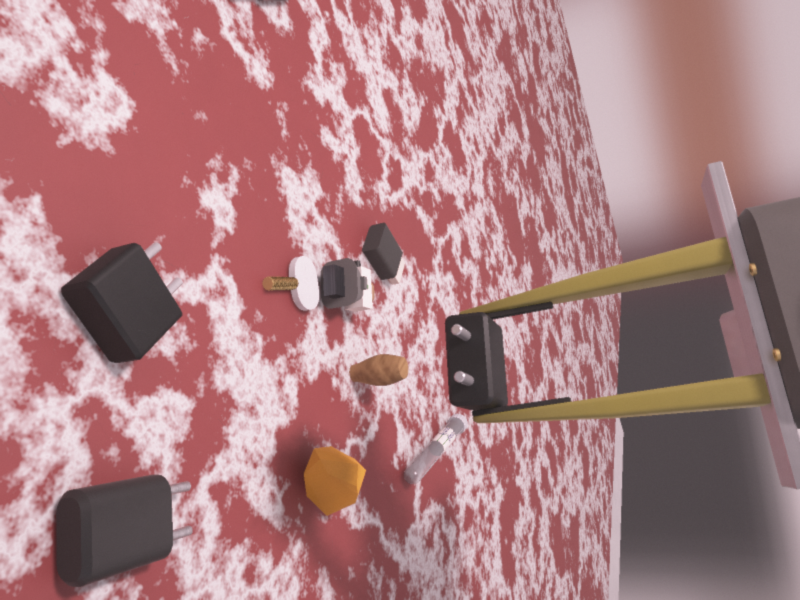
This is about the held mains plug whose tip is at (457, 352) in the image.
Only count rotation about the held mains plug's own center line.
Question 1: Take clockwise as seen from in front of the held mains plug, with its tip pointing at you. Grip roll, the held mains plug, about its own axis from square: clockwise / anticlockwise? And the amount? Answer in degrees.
Clockwise, 5 deg

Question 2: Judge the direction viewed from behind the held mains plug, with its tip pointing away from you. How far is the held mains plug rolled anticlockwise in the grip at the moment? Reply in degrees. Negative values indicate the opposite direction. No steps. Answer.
5

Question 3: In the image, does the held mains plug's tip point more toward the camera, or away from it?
Toward
